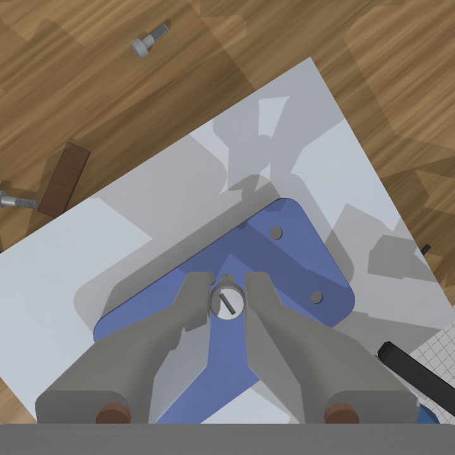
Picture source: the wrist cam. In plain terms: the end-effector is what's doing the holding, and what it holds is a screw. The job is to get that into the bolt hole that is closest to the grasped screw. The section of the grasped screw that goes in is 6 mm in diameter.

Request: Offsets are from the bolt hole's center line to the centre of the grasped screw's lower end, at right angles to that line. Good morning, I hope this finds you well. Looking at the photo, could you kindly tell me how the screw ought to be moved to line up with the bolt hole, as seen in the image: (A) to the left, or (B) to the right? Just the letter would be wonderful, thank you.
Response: A
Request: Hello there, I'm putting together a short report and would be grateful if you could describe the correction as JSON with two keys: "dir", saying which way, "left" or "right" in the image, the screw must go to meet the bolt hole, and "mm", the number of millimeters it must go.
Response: {"dir": "left", "mm": 5.0}
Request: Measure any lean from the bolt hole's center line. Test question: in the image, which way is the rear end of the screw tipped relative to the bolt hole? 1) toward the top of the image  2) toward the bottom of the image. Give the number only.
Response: 2
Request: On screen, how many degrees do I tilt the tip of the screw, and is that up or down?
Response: 4°, down
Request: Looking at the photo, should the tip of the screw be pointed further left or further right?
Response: It should be pointed further left.
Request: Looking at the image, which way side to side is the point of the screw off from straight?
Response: Right
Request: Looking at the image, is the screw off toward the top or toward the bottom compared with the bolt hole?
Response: It's off toward the top of the image.
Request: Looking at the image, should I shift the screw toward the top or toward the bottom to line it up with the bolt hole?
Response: Shift it toward the bottom of the image.
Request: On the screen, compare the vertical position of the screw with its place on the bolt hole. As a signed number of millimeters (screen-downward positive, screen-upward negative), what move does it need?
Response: +4.5 mm
